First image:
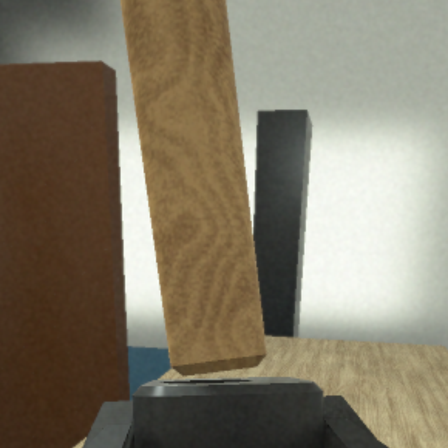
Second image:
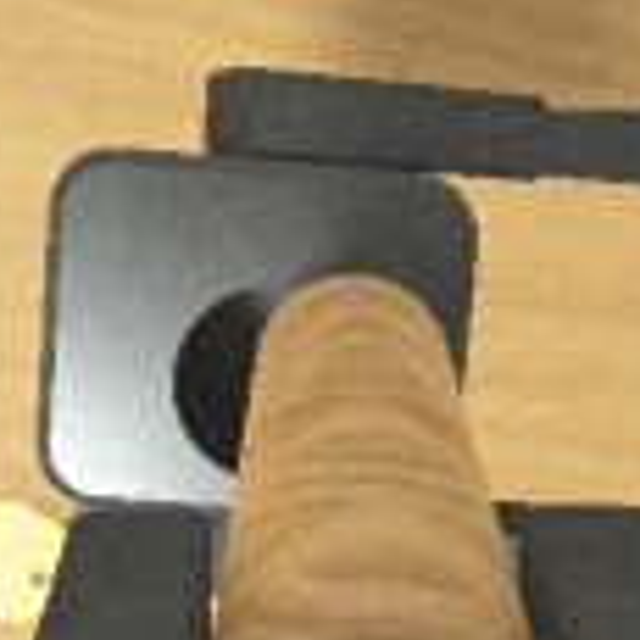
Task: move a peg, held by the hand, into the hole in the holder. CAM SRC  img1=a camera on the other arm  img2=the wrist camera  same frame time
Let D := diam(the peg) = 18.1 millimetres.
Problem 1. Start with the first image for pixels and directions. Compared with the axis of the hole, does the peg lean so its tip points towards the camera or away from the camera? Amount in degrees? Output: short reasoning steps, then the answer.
If it were straight, the peg would be seen about 89° from end-on
It's seen about 90° from end-on
Its back end leans 90 - 89 = 1° away from the camera, so its tip points towards the camera
=> Towards, 1 degree

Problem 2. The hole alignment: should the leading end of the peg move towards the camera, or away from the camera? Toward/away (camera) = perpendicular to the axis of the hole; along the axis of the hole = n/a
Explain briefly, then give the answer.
Tip at (220, 371), hole at (206, 381)
Gap along the axis ≈ 2.1 mm
Pushed straight in, it lands at (220, 382)
Its miss has a component of 1.5 px towards the camera
Scale that way ≈ 0.19 px/mm
Offset = 1.5 / 0.19 = 7.9 mm
=> Away

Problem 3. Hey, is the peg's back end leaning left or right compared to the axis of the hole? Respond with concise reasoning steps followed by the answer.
Tip at (220, 371)
50 mm back along its center line: (184, 87)
If it were straight, that would be at (213, 83)
The difference has a component of 29.3 px left
At about 5.7 px/mm, that's 29.3 / 5.7 = 5.1 mm
Its back end leans asin(5.1 / 50) = 6° that way, so its tip points right
=> Left

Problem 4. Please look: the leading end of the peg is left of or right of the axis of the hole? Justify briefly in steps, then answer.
Tip at (220, 371), hole at (206, 381)
Gap along the axis ≈ 2.1 mm
Pushed straight in, it lands at (220, 382)
Its miss has a component of 14.1 px right
Scale that way ≈ 5.13 px/mm
Offset = 14.1 / 5.13 = 2.7 mm
=> Right
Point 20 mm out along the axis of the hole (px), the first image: (203, 279)
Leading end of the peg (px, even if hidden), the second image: (352, 367)
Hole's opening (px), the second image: (269, 385)
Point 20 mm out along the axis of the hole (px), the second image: (268, 410)
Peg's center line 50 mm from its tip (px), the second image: (360, 505)
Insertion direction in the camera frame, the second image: [-0.03, -0.25, 0.97]
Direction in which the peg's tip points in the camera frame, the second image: [0.00, -0.34, 0.94]
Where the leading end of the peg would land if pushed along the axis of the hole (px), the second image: (351, 365)

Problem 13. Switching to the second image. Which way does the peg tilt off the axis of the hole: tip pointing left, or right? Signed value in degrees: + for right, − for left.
1
